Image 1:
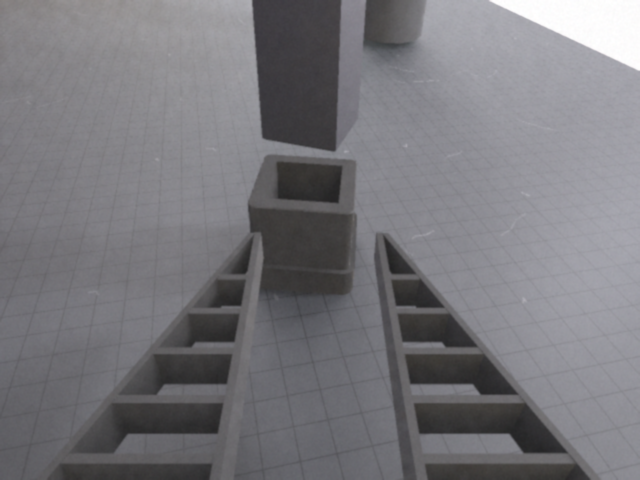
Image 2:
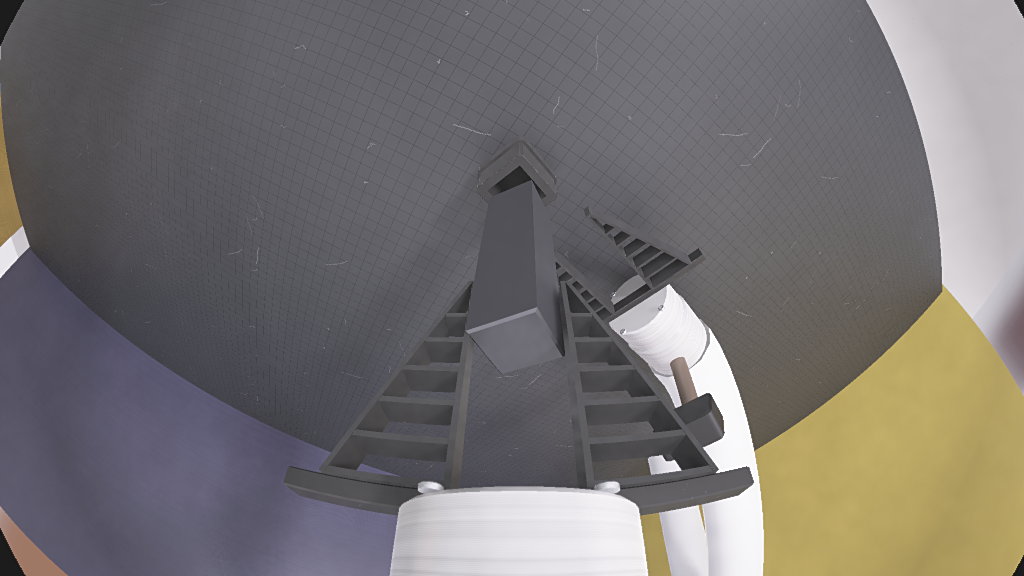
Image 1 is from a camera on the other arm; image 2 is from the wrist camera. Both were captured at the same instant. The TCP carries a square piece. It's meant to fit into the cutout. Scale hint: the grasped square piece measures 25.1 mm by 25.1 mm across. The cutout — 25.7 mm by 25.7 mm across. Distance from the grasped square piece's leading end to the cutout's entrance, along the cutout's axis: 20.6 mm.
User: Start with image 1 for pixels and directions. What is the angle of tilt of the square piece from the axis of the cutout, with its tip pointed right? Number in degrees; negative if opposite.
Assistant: 1
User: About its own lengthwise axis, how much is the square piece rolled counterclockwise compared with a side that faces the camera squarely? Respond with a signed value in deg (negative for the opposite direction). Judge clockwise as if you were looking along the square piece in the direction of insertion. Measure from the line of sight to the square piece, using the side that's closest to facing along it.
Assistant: -20
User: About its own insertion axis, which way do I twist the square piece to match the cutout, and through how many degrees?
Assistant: Counterclockwise, through 14 degrees.
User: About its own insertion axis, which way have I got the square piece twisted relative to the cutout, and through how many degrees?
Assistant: Clockwise, through 14 degrees.
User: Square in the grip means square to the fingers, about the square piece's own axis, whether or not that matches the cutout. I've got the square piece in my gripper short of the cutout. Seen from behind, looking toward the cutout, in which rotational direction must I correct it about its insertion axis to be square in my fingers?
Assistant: Clockwise
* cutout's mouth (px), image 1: (305, 181)
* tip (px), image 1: (311, 130)
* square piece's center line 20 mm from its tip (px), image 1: (311, 70)
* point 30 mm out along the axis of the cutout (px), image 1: (306, 102)
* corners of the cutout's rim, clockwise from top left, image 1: (276, 161), (342, 165), (338, 203), (265, 198)
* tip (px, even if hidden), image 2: (520, 206)
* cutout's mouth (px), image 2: (516, 193)
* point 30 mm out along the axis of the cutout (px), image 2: (516, 215)
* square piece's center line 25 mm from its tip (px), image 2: (519, 229)
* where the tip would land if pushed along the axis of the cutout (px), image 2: (520, 192)
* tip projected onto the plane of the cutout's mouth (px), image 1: (311, 182)
